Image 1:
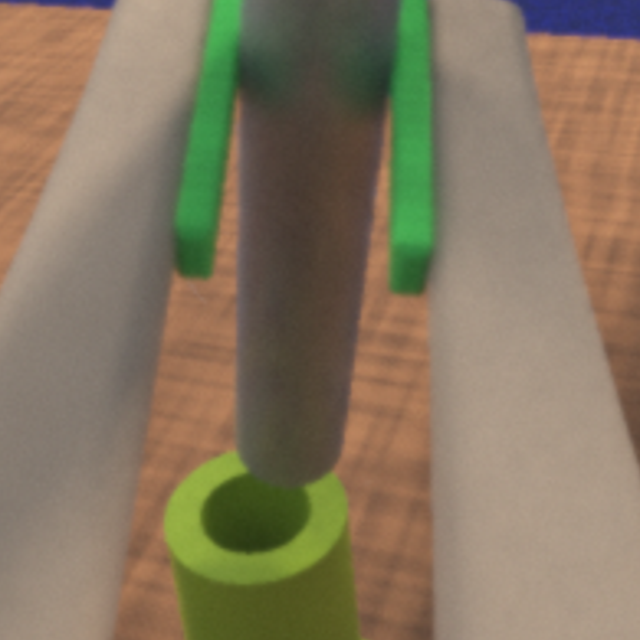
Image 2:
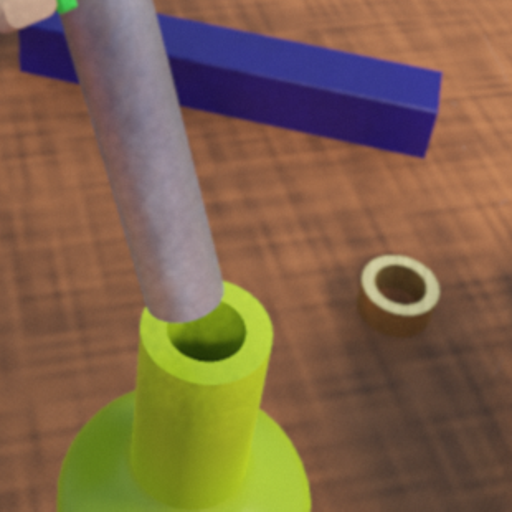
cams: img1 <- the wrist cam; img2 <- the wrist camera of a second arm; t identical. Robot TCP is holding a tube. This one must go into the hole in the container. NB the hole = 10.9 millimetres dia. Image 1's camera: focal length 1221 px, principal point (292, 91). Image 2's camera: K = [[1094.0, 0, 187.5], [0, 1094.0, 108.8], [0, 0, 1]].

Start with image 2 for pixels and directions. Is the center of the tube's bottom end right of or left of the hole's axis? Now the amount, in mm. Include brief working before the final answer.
Leading end at (184, 295), hole at (206, 329)
Gap along the axis ≈ 9.2 mm
Pushed straight in, it lands at (179, 340)
Its miss has a component of 25.1 px left
Scale that way ≈ 7.44 px/mm
Offset = 25.1 / 7.44 = 3.4 mm
So: 3.4 mm left
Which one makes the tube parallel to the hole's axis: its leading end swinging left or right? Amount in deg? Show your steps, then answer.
Leading end at (184, 295)
30 mm back along its center line: (130, 95)
If it were straight, that would be at (204, 119)
The difference has a component of 79.1 px left
At about 8.86 px/mm, that's 79.1 / 8.86 = 8.9 mm
Its top leans asin(8.9 / 30) = 17° that way, so its leading end points right
So: 17° left
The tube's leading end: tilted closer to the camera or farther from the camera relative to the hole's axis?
closer
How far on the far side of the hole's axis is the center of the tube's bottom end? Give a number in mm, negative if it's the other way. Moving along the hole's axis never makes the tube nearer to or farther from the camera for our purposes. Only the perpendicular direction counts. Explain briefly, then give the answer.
Image 2: leading end at (184, 295), hole at (206, 329)
Image 1: leading end at (289, 437), hole at (255, 510)
Let g be the gap along the axis, d the offset away from image 2's camera, and s the offset to the right in image 2
s ≈ -3.4 mm
In image 2 it looks 3.8 mm out along the axis: 0.62 g + 0.78 d + 0.01 s = 3.8
In image 1 it looks 6.0 mm out along the axis: 0.72 g - 0.47 d + 0.52 s = 6.0
Solving: g = 9.2 mm, d = -2.4 mm
So: -2.4
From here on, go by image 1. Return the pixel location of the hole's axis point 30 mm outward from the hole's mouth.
(219, 253)
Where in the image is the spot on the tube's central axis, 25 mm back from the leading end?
(301, 272)
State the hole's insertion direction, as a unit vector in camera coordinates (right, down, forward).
[0.09, 0.90, 0.43]
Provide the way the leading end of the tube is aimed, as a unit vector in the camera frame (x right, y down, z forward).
[-0.04, 0.72, 0.69]
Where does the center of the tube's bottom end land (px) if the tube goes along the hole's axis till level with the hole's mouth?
(298, 510)
